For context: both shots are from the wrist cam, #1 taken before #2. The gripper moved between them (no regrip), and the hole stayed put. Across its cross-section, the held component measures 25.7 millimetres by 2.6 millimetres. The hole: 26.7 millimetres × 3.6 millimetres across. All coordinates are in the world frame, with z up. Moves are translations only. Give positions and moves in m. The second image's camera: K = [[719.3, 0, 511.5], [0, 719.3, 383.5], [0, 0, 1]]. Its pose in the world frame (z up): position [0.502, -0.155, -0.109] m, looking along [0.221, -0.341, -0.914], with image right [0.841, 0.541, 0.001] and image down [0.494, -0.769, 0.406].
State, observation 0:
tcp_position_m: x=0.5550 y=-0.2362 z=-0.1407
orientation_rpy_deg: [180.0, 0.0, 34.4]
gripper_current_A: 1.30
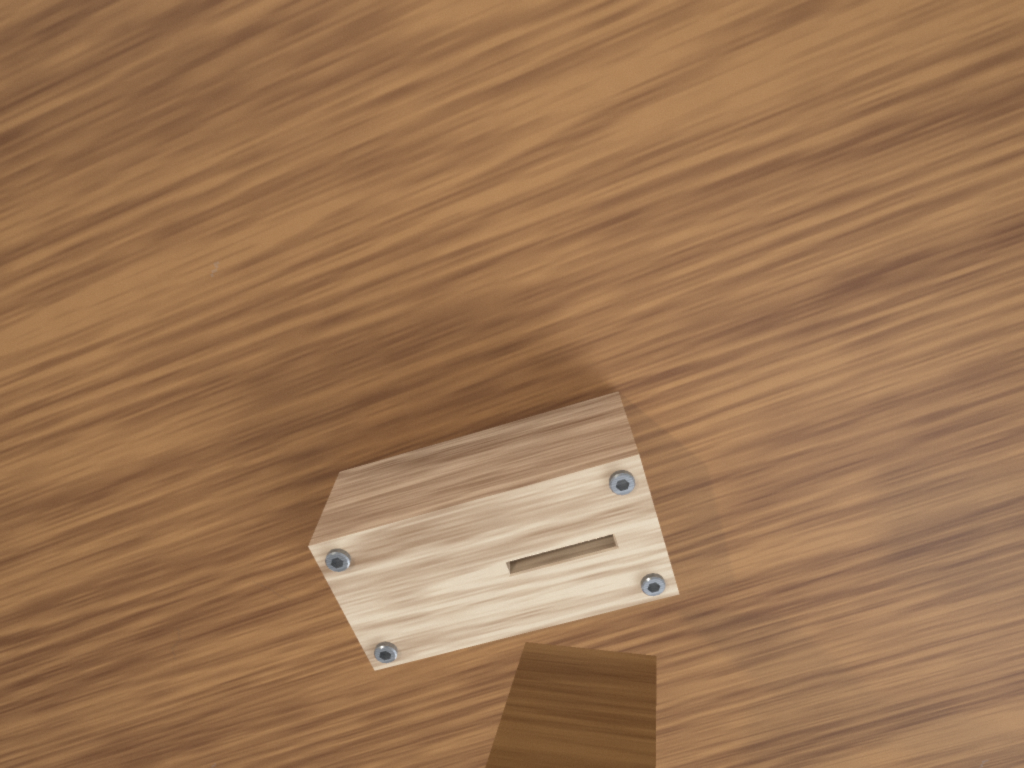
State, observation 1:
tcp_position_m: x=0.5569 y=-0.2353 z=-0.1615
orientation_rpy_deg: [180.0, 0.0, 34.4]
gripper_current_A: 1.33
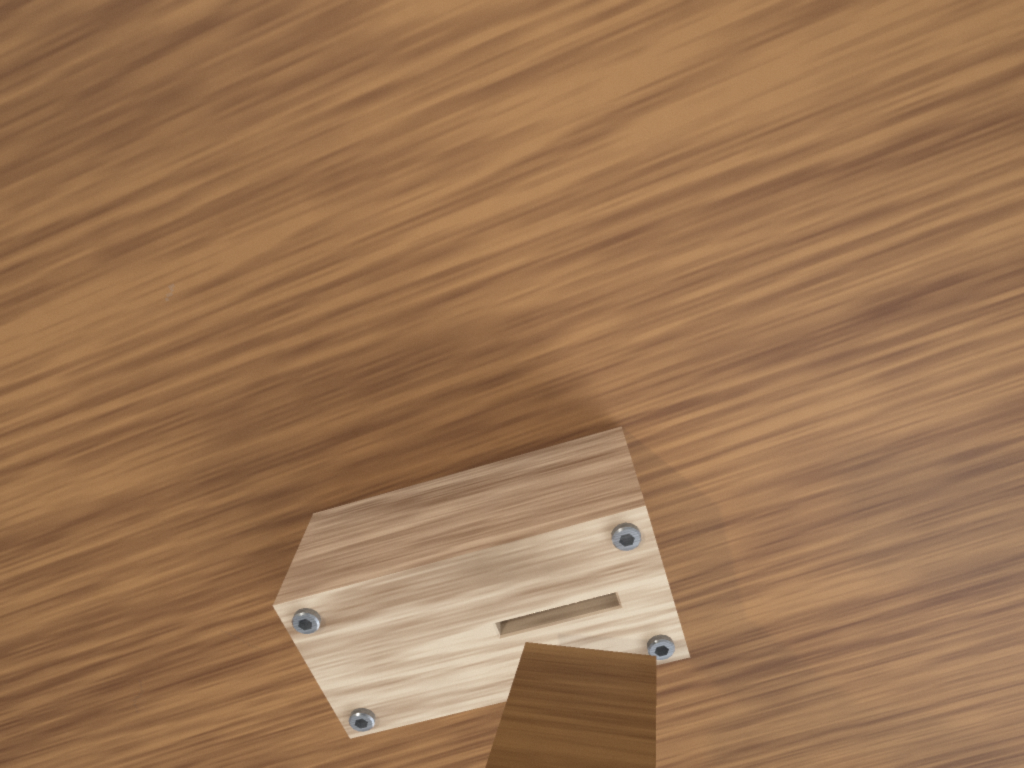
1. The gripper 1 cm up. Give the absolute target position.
x=0.5569 y=-0.2353 z=-0.1515

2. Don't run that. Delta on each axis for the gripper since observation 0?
x=0.0019 y=0.0009 z=-0.0208

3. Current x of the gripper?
0.5569 m
